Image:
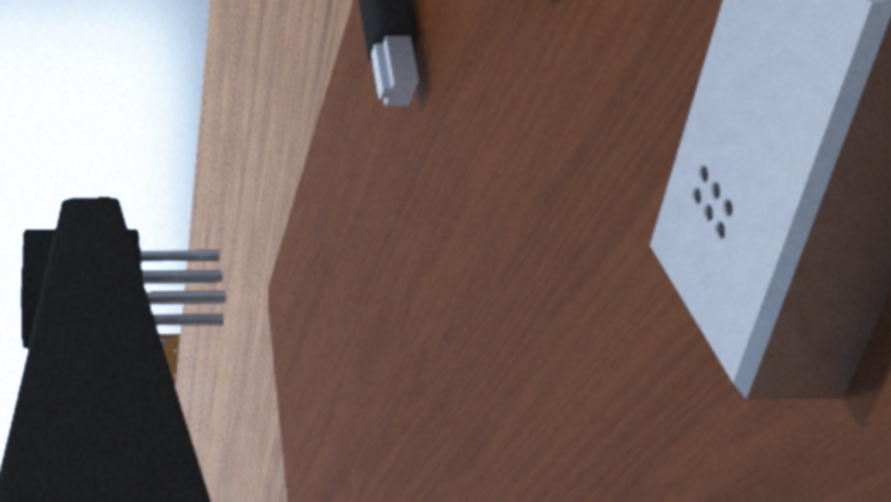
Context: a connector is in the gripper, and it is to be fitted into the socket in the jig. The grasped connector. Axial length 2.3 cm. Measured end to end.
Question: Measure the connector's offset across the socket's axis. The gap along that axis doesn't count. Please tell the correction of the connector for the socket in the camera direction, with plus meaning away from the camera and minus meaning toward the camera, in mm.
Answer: +12 mm
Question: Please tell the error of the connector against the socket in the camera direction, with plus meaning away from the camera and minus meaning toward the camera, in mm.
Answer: -12 mm
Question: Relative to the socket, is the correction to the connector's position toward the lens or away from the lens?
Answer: Away from the lens
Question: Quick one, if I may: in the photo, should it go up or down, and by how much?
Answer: Up, 10 mm
